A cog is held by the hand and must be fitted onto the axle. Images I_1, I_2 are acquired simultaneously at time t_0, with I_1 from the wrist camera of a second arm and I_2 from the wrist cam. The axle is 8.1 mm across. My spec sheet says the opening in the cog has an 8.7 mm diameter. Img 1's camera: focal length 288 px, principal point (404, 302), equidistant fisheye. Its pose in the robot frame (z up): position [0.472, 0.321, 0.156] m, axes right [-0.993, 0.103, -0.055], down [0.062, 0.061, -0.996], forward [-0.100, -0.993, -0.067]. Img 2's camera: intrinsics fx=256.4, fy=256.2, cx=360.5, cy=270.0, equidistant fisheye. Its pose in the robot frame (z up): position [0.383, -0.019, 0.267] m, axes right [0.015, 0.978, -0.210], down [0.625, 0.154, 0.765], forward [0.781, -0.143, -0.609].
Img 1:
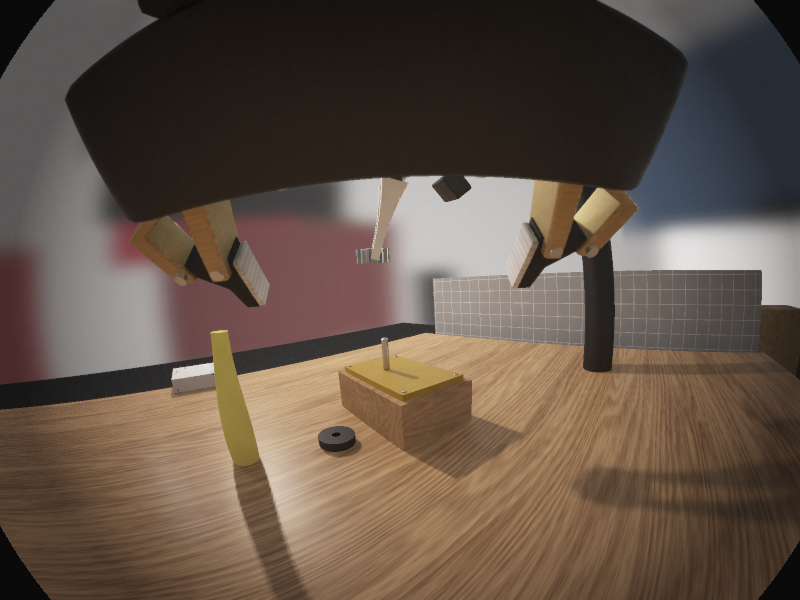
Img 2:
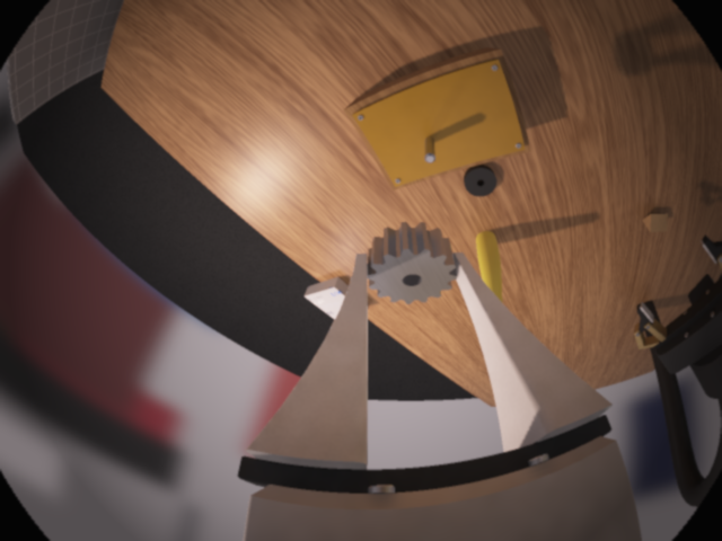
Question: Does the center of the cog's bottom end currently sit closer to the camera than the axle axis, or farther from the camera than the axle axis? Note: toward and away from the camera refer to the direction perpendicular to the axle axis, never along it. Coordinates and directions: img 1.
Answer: farther
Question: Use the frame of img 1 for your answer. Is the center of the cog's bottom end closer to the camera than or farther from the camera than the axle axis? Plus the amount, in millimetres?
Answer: 7.6 mm farther
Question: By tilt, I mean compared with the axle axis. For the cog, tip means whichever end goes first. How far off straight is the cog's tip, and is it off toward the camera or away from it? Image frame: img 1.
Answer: 8.2°, away from the camera
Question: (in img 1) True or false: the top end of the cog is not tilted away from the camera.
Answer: True
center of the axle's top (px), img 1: (384, 338)
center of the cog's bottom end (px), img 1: (373, 262)
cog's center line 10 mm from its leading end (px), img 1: (372, 253)
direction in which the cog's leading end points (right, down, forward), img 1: [0.04, 0.98, 0.21]
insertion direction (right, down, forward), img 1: [0.06, 1.00, 0.07]
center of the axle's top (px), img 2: (430, 159)
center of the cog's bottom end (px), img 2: (410, 253)
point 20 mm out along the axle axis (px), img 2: (430, 172)
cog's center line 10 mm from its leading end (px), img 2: (411, 269)
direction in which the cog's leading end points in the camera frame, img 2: [0.07, -0.78, 0.62]
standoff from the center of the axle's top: 88.3 mm
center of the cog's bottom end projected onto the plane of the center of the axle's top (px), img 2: (418, 166)
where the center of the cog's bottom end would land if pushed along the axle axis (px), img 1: (377, 337)
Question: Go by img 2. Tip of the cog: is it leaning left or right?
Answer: Left.
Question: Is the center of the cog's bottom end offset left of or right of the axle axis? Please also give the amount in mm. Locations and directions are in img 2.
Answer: 8.4 mm left
